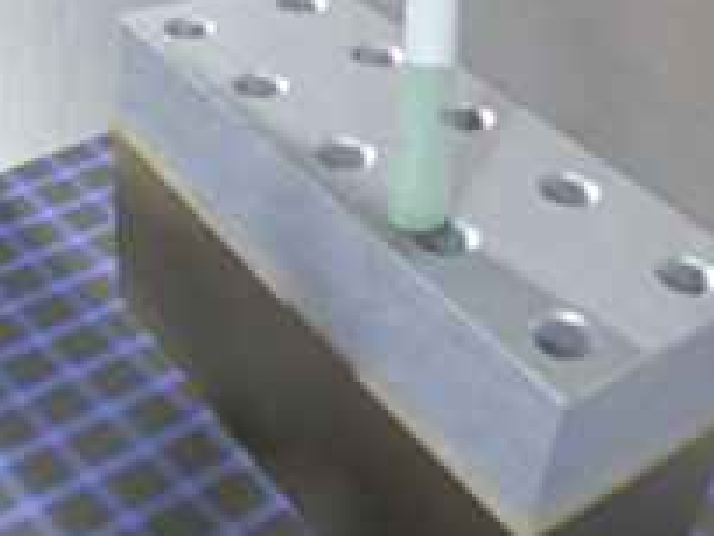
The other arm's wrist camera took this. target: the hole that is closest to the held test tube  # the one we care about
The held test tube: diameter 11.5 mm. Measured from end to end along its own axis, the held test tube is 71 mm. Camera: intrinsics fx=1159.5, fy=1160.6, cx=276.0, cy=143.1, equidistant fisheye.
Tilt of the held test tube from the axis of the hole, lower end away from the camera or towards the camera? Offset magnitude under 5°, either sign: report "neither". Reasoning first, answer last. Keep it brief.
If it were straight, the held test tube would be seen about 55° from end-on
It's seen about 74° from end-on
Its top leans 74 - 55 = 19° away from the camera, so its lower end points towards the camera
Answer: Towards

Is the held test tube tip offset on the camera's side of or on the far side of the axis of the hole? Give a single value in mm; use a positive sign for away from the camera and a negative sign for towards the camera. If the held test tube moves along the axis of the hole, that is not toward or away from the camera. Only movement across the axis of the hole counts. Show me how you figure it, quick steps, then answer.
Lower end at (418, 223), hole at (444, 235)
Gap along the axis ≈ 1.8 mm
Pushed straight in, it lands at (417, 230)
Its miss has a component of 0.7 px away from the camera
Scale that way ≈ 2.65 px/mm
Offset = 0.7 / 2.65 = 0.3 mm
Answer: 0.3

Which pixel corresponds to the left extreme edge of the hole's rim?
(416, 231)

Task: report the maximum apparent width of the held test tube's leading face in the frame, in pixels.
48

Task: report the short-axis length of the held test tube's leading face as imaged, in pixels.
13

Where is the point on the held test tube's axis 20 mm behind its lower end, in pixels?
(425, 132)

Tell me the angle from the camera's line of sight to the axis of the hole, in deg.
55

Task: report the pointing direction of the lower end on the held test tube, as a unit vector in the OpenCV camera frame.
[-0.05, 0.97, 0.22]

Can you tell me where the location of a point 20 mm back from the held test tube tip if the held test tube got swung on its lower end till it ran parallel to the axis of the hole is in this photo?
(429, 144)
